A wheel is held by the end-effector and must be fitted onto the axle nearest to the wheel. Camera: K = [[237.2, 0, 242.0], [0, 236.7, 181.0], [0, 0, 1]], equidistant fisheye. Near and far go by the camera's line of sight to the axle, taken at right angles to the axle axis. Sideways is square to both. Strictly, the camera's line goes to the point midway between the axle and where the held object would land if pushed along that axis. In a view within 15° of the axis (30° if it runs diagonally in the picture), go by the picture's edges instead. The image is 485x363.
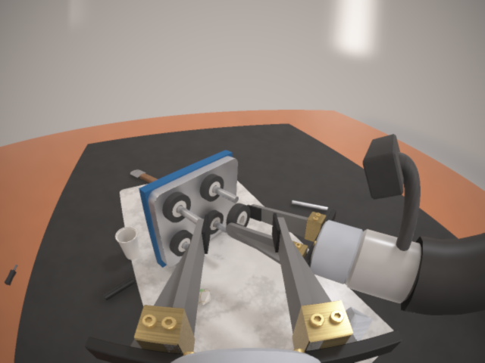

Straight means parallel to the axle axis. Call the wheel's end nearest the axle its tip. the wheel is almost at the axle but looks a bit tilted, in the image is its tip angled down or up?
its tip is angled down.
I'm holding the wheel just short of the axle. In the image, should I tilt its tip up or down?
Up
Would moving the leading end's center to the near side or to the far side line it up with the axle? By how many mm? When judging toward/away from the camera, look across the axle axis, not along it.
Can't tell exactly from this view: somewhere between 4.0 mm to the near side and 6.0 mm to the far side. A closer look or another angle would help.
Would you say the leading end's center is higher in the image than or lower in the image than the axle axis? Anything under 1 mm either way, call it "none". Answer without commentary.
lower
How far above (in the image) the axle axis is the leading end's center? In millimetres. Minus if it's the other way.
-19.4
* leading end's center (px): x=234, y=217
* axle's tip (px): x=236, y=199
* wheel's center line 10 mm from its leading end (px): x=241, y=219
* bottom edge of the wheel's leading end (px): x=229, y=231
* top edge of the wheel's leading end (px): x=240, y=203
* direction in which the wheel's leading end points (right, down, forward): [-0.83, -0.22, 0.52]
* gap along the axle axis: 11.4 mm
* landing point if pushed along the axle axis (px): x=227, y=213
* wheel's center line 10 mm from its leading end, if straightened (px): x=241, y=220
